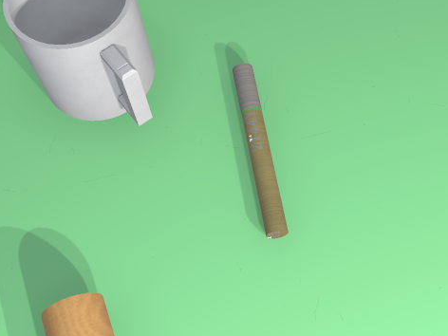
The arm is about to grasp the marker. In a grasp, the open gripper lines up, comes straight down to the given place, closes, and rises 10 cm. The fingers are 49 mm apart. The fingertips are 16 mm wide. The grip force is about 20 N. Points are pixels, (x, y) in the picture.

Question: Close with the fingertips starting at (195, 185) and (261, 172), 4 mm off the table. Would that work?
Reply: No.
